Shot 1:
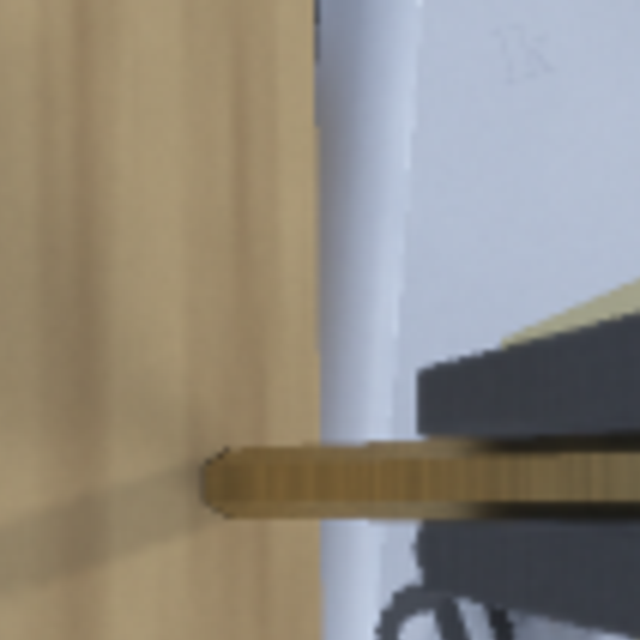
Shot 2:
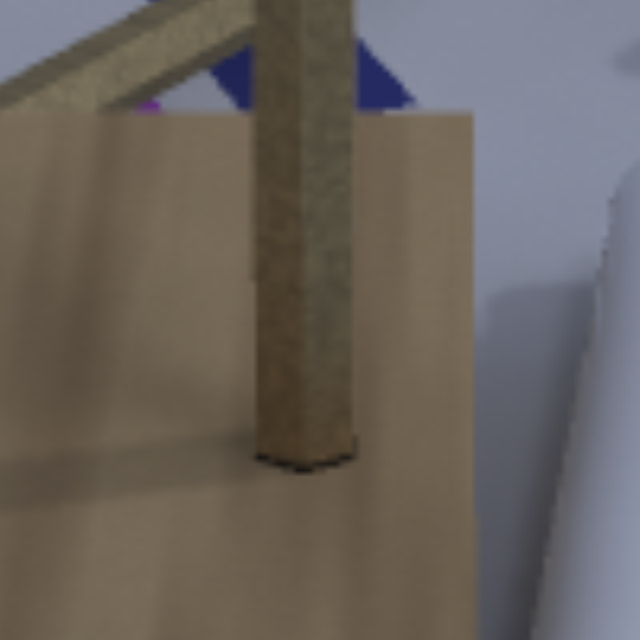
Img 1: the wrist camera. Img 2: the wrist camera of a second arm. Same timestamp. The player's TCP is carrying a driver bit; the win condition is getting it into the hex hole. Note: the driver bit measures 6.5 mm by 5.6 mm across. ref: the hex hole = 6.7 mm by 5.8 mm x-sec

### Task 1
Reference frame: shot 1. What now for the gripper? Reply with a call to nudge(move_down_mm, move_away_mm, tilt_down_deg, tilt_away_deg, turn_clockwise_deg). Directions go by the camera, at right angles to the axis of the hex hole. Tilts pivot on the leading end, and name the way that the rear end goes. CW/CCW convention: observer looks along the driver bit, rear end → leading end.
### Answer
nudge(0.0, 0.0, 0, 0, 0)
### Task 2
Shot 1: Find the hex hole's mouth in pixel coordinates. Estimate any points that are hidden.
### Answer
(229, 483)
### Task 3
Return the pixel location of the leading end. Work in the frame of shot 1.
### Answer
(230, 483)
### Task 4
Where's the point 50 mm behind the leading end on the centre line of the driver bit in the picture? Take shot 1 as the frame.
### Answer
(591, 477)
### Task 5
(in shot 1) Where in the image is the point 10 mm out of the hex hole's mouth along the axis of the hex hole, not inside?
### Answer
(286, 483)
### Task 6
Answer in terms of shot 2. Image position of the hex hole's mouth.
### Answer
(304, 447)
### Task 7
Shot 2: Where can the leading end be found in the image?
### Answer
(304, 445)
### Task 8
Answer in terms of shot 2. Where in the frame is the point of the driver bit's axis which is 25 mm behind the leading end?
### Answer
(303, 54)
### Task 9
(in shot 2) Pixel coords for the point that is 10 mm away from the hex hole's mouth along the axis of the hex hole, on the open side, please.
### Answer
(304, 295)
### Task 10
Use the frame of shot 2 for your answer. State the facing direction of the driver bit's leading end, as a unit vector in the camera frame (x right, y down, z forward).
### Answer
[0.05, 0.87, 0.50]
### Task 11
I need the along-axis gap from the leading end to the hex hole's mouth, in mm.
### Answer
0 mm
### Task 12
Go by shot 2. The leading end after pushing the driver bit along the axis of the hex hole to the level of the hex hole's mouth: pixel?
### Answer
(304, 447)
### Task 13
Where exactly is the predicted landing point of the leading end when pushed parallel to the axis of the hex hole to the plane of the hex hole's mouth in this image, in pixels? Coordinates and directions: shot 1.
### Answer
(229, 483)
